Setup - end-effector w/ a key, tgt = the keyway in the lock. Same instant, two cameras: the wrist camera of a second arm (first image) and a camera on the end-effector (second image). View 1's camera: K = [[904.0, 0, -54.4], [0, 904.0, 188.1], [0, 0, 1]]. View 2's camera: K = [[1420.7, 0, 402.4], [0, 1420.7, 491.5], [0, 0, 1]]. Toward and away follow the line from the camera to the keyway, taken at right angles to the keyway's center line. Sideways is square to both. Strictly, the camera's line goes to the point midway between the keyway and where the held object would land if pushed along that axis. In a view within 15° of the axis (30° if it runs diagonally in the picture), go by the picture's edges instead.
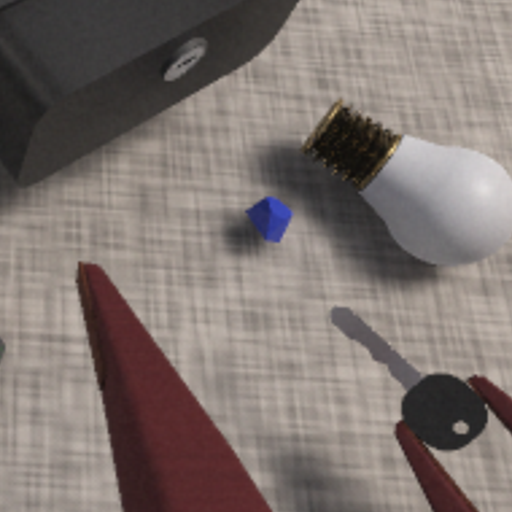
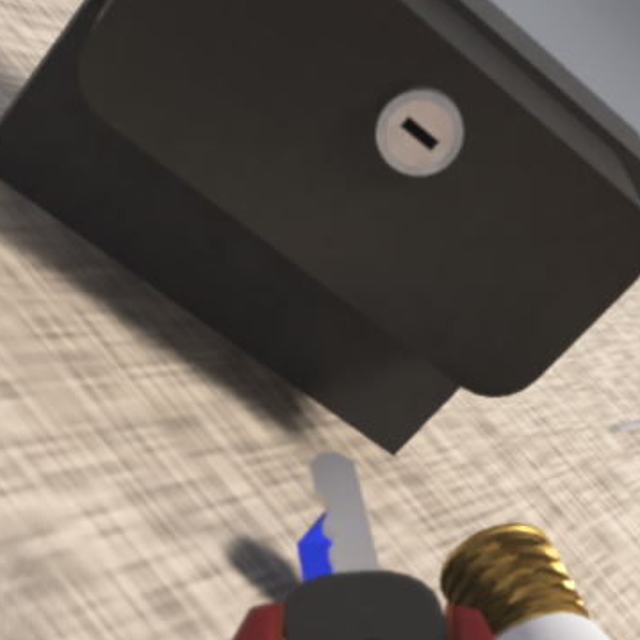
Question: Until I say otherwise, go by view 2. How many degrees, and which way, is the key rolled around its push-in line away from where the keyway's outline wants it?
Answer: 39° counterclockwise.
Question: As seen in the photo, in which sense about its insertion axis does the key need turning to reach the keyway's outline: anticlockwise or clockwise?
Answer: clockwise
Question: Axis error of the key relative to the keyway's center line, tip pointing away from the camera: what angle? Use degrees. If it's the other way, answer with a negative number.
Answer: -1
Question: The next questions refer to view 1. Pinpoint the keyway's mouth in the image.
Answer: (186, 62)
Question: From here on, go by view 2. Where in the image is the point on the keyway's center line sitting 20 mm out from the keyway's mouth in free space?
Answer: (425, 170)
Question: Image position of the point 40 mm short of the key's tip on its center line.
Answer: (363, 620)
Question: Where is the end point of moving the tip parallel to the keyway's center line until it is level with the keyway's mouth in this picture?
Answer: (329, 238)
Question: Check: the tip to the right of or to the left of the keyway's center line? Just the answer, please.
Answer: left
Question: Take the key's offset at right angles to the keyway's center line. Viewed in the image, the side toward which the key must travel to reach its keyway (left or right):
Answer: Right
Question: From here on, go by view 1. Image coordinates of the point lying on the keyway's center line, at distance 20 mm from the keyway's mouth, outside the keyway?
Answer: (227, 108)
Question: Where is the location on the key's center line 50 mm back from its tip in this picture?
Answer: (467, 434)
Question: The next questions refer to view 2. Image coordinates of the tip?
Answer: (327, 457)
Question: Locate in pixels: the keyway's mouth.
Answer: (419, 133)
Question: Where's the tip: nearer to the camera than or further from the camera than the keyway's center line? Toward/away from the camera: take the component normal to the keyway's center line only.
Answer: further
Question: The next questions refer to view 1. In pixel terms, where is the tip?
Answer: (332, 308)
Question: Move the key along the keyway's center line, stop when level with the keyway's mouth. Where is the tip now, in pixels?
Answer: (161, 109)
